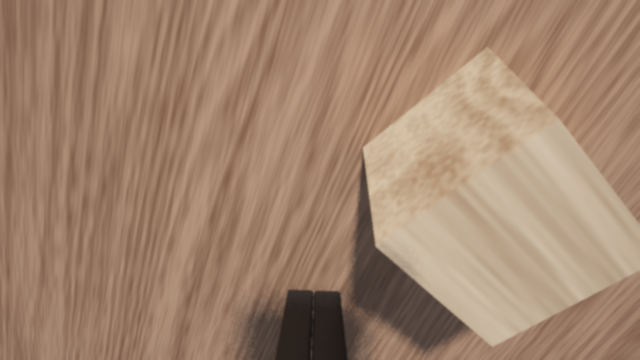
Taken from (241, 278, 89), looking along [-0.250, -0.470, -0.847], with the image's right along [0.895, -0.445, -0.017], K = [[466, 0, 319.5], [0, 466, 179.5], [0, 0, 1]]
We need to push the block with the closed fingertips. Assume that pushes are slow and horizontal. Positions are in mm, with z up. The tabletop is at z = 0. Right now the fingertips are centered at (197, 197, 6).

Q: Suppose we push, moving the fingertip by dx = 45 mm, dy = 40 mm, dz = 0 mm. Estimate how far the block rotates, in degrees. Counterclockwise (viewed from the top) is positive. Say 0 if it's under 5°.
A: -50

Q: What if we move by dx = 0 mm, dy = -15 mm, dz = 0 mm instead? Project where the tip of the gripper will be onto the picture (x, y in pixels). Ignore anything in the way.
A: (337, 345)
